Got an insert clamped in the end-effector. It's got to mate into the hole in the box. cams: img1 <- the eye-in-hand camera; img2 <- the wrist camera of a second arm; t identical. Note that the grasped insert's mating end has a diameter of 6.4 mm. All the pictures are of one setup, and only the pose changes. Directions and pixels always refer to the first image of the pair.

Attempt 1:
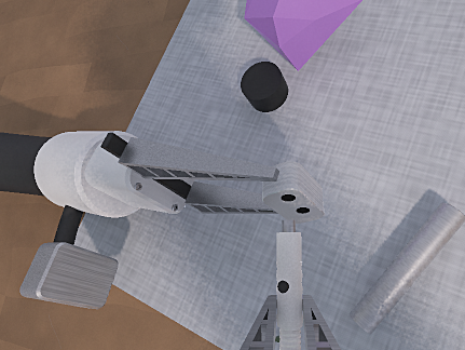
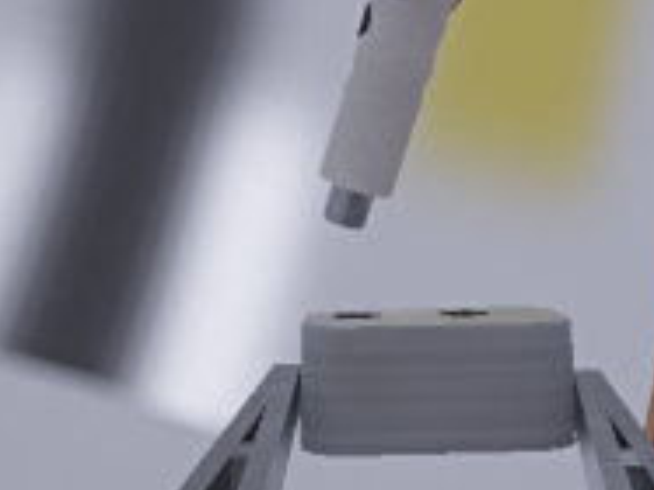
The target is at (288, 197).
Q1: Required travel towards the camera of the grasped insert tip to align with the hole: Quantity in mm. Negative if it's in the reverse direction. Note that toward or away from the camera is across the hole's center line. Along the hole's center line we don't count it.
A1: -2

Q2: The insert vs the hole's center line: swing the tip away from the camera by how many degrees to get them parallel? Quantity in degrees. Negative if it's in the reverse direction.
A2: 20
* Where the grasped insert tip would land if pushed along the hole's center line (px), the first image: (288, 195)
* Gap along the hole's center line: 13 mm

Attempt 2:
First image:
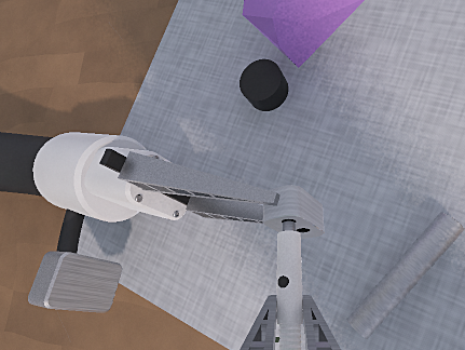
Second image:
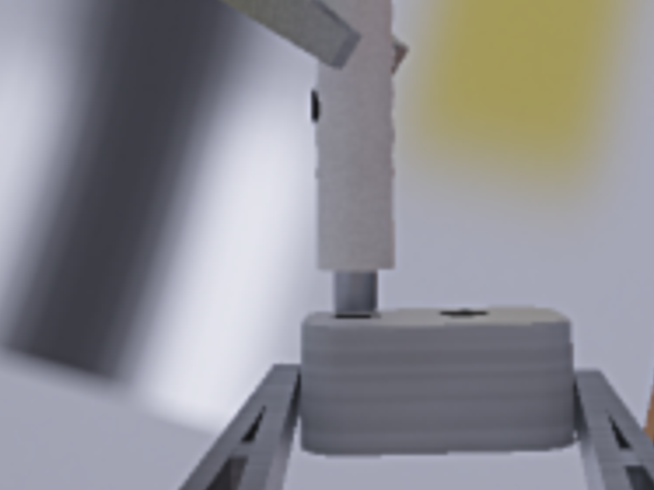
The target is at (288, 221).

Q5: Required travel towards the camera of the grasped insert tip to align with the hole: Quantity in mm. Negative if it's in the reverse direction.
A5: 0

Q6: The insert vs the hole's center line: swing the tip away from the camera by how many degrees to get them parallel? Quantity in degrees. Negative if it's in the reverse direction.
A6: 0
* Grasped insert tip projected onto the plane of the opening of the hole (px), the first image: (288, 221)
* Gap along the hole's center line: 1 mm

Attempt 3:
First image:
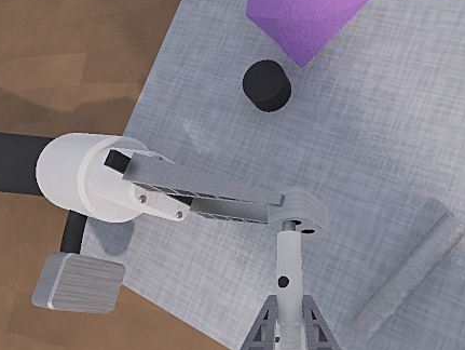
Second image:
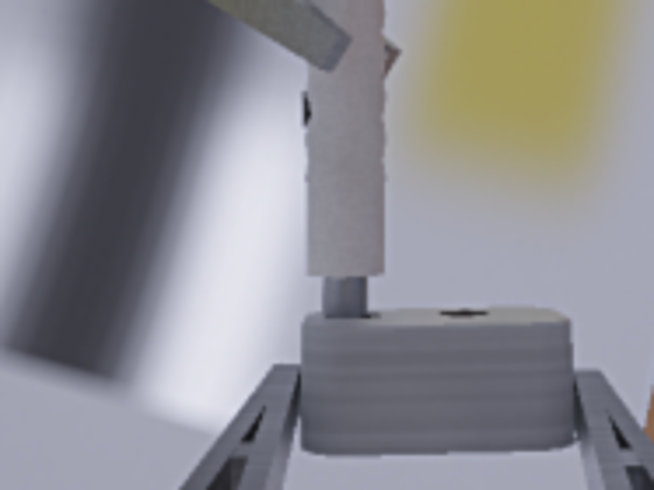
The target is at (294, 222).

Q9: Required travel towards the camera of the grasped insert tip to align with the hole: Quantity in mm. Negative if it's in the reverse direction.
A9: 0

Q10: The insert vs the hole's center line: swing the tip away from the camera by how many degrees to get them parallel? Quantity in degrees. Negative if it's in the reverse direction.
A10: 0
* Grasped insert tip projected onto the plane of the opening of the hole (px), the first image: (288, 222)
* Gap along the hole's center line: 0 mm

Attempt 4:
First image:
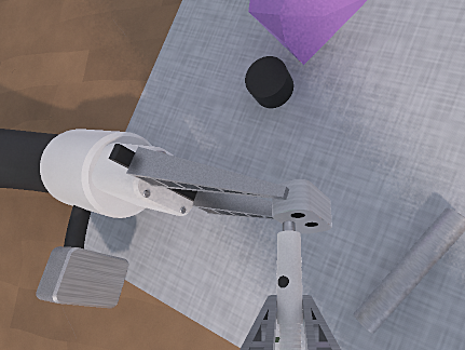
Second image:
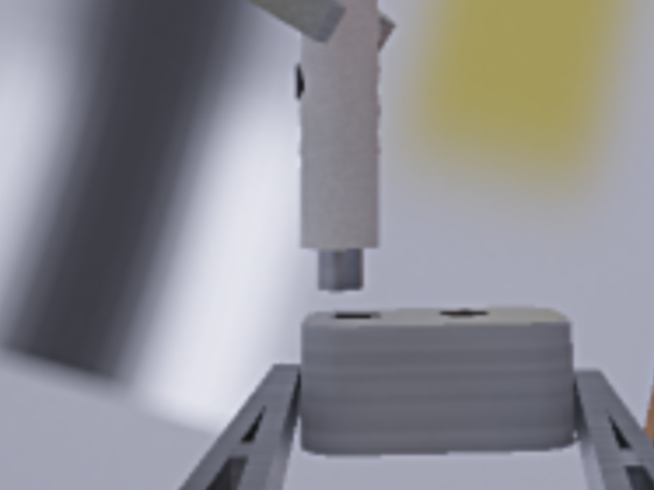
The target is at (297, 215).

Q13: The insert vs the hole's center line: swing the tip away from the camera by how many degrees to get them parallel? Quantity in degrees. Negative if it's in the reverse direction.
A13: 0
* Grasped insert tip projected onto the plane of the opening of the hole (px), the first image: (288, 215)
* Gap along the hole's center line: 4 mm

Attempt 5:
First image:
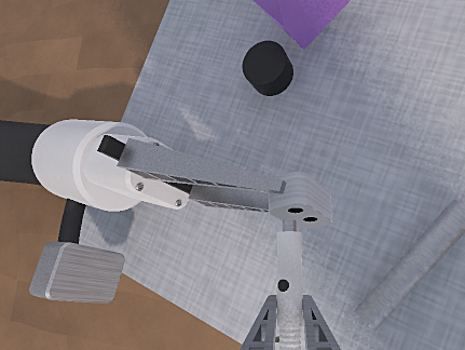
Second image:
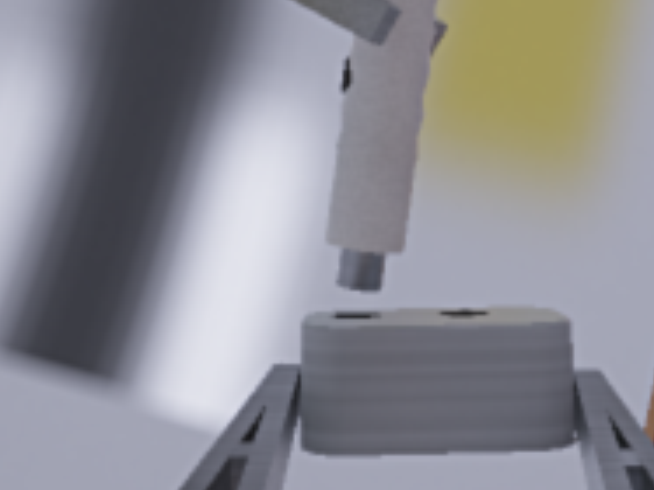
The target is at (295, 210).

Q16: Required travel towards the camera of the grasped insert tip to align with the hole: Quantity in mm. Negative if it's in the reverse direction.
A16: 2

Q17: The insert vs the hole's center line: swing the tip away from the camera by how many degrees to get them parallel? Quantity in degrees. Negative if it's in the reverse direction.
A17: 10
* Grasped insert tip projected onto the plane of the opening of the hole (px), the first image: (289, 212)
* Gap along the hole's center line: 4 mm

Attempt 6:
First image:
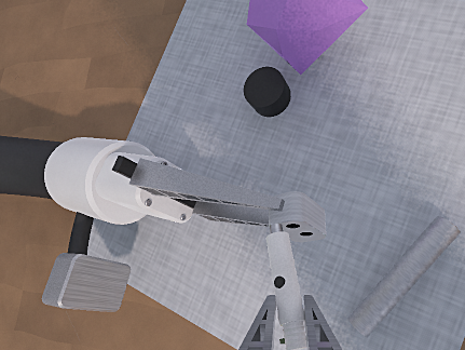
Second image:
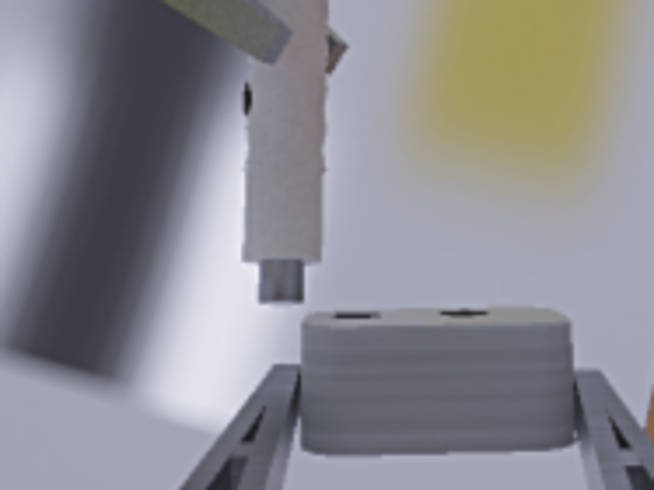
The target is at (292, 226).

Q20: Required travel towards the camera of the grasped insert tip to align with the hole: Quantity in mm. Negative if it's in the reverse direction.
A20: -7

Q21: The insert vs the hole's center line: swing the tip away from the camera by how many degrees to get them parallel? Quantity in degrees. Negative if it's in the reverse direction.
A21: -4
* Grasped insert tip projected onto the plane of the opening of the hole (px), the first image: (275, 221)
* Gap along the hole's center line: 2 mm
